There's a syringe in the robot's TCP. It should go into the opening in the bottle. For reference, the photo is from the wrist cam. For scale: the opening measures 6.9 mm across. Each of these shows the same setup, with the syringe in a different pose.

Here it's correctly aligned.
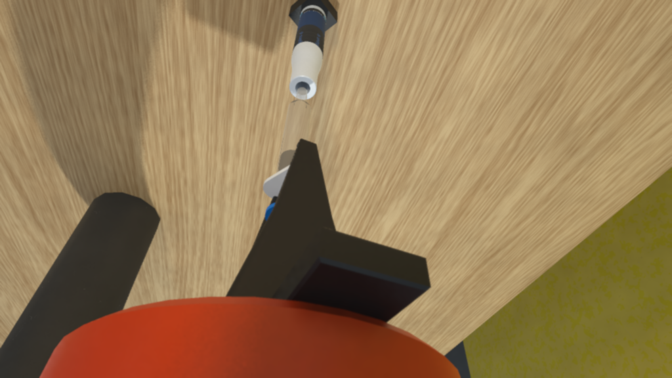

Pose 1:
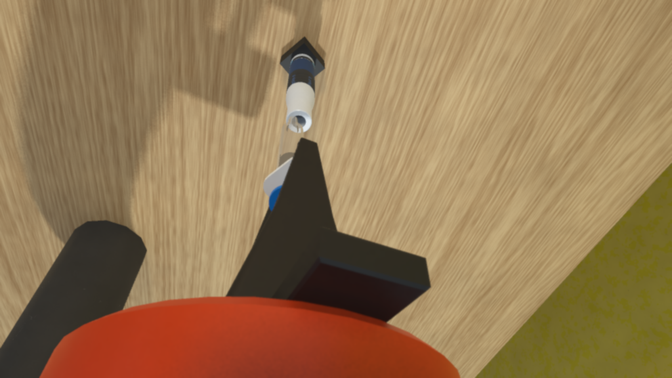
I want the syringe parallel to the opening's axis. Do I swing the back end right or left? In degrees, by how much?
Left, 1°
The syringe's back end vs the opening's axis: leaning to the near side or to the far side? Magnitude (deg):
Near side, 7°

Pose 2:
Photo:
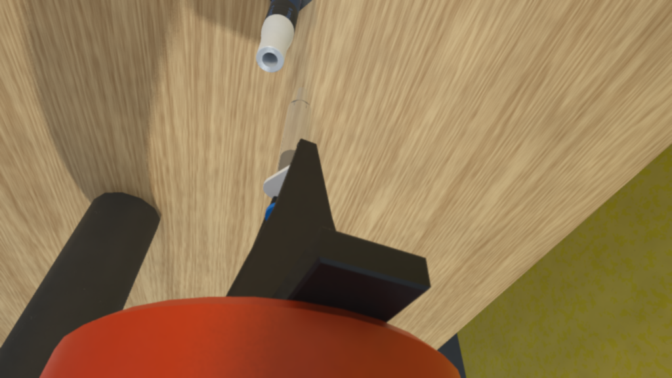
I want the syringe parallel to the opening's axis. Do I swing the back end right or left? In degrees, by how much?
0°
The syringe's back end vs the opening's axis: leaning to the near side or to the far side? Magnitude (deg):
0°

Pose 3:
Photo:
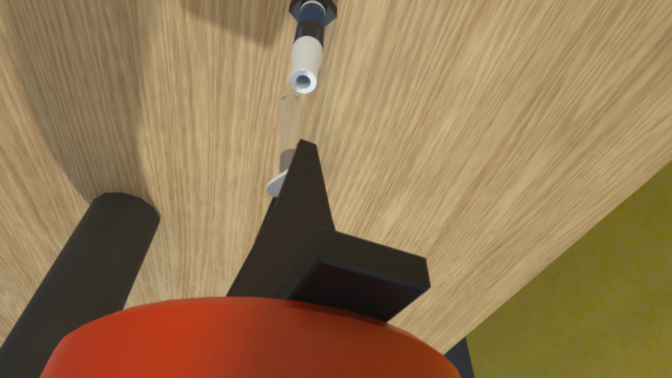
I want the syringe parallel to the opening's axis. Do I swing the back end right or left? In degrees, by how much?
Left, 6°
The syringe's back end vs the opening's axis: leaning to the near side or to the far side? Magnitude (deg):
Far side, 2°

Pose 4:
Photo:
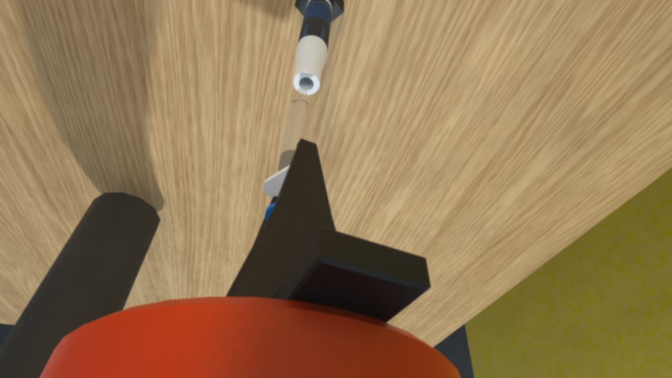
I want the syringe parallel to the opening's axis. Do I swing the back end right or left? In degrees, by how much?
Left, 1°
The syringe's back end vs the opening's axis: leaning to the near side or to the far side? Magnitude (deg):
Near side, 3°

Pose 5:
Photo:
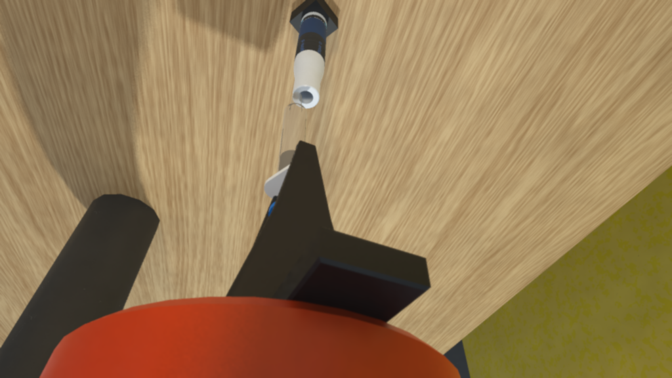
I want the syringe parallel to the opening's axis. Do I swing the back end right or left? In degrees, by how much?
Left, 2°
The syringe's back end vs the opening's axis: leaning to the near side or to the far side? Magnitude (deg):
Near side, 3°

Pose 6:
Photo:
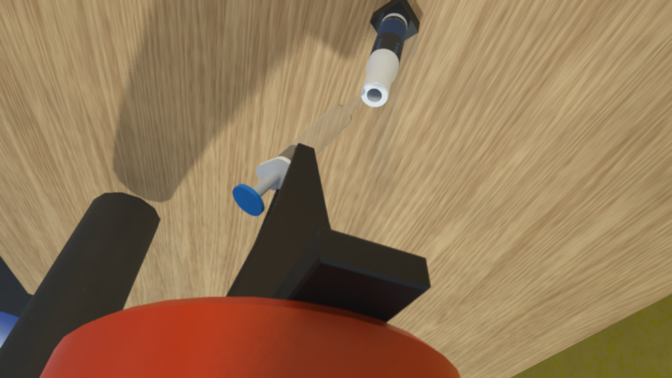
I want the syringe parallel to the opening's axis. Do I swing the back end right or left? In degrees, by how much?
Right, 18°
